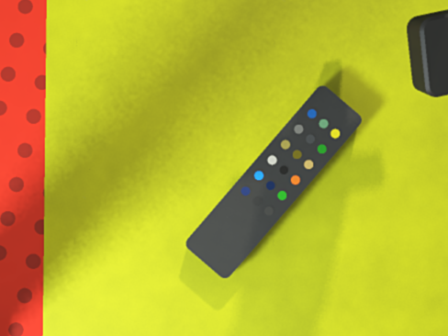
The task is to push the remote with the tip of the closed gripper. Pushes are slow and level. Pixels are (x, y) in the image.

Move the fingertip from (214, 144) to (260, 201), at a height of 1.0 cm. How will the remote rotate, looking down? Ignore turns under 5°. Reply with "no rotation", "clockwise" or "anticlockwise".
anticlockwise
